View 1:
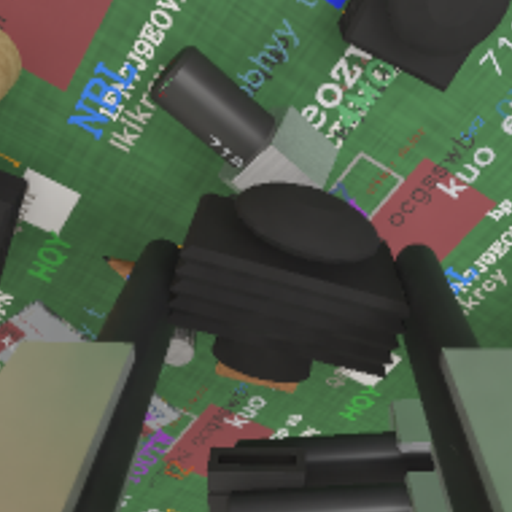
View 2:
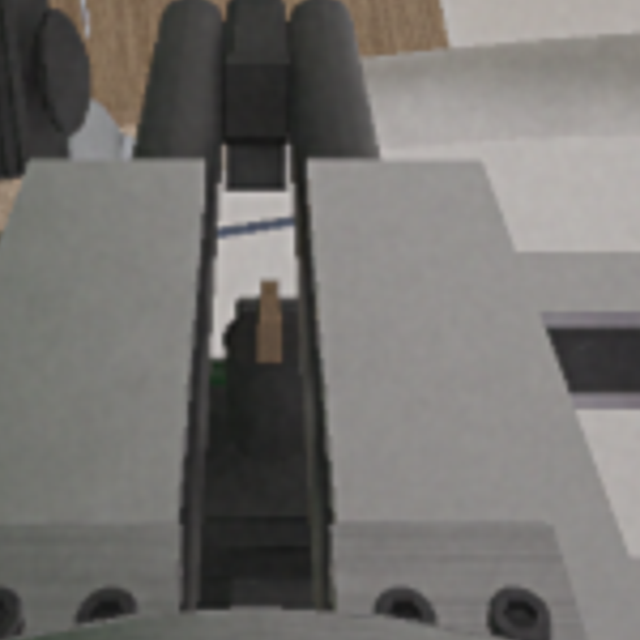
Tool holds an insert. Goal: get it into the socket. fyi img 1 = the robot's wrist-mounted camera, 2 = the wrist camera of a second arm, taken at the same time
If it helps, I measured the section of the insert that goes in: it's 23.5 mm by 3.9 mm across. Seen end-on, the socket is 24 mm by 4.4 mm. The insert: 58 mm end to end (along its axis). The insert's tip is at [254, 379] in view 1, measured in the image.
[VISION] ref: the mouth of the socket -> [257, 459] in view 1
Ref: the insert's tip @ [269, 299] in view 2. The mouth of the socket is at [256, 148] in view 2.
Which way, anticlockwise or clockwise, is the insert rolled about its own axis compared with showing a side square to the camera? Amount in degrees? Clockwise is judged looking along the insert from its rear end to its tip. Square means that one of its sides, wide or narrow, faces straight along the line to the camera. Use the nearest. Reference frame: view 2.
0°
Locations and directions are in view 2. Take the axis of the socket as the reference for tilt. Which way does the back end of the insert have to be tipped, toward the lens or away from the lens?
Away from the lens
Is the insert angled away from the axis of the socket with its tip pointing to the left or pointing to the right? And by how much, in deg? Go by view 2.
0°
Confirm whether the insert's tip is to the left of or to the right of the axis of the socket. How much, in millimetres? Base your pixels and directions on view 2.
2.5 mm right
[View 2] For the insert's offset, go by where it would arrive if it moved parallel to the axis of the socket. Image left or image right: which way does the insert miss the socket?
Image right
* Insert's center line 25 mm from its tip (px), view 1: [279, 306]
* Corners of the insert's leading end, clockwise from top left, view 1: [217, 366], [291, 385], [291, 393], [216, 374]
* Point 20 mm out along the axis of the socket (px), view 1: [257, 406]
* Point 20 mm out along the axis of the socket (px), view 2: [256, 248]
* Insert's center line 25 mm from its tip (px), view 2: [269, 433]
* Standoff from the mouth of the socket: 31.1 mm
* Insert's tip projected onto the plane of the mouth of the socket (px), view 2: [270, 146]
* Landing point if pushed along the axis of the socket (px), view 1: [255, 465]
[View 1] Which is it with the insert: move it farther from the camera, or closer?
Move it farther from the camera, 2.5 mm.
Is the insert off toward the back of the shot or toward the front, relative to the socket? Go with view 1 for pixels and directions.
Toward the front
